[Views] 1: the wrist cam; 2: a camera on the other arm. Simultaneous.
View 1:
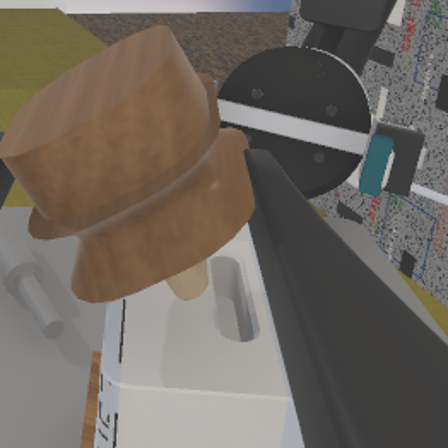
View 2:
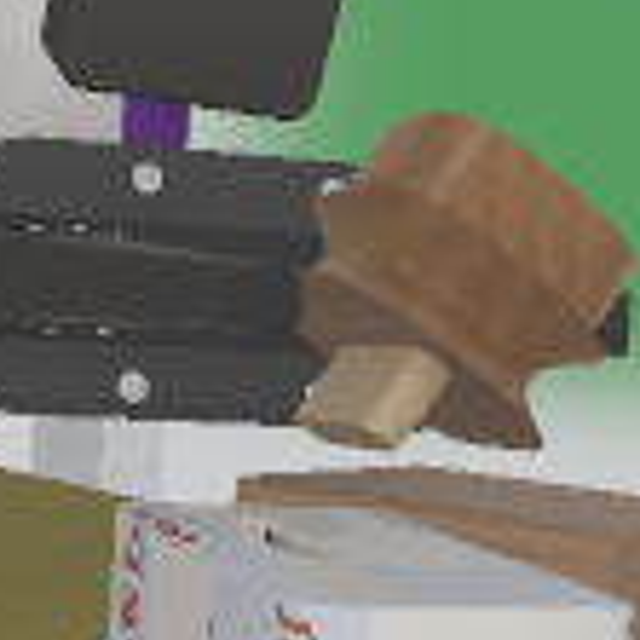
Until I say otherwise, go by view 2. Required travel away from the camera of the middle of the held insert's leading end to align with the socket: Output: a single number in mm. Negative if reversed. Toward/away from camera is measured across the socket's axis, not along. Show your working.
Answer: View 2: bottom at [341, 434], socket at [280, 536]
View 1: bottom at [191, 251], socket at [230, 290]
Let g be the gap along the axis, d the offset away from view 2's camera, and s the offset to the right in view 2
s ≈ 6.7 mm
In view 2 it looks 13.4 mm out along the axis: 0.99 g + 0.13 d = 13.4
In view 1 it looks 6.2 mm out along the axis: 0.85 g - 0.52 d + 0.09 s = 6.2
Solving: g = 12.3 mm, d = 9.4 mm
So: -9.4
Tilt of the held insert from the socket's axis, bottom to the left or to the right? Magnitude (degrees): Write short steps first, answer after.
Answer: Bottom at [341, 434]
30 mm back along its center line: [474, 247]
If it were straight, that would be at [358, 197]
The difference has a component of 120.9 px to the right
At about 7.83 px/mm, that's 120.9 / 7.83 = 15.4 mm
Its upper end leans asin(15.4 / 30) = 31° that way, so its bottom points to the left
So: 31° left
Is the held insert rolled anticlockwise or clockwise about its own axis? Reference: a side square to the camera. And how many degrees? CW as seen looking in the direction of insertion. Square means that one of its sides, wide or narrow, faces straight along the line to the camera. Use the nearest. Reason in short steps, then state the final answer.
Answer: Across its bottom, its midline runs from [324, 420] to [359, 448]
Square to the camera, that would run from [322, 420] to [361, 447]
So it's rolled about 17° anticlockwise
So: 17° anticlockwise
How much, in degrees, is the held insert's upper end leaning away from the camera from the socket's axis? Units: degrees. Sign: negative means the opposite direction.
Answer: 15
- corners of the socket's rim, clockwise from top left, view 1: [209, 251], [238, 253], [256, 338], [221, 336]
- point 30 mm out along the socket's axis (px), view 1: [247, 155]
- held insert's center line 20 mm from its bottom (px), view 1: [138, 168]
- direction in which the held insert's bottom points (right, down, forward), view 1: [0.51, 0.80, 0.31]
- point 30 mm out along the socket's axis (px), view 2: [297, 291]
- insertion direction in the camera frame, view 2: [-0.07, 0.99, 0.10]
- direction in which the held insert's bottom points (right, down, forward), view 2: [-0.57, 0.81, -0.14]
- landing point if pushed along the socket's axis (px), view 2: [334, 531]
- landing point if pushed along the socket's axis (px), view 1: [186, 305]
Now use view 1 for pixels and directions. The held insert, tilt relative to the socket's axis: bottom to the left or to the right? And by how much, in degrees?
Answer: 33° right
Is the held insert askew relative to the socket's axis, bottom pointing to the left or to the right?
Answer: right
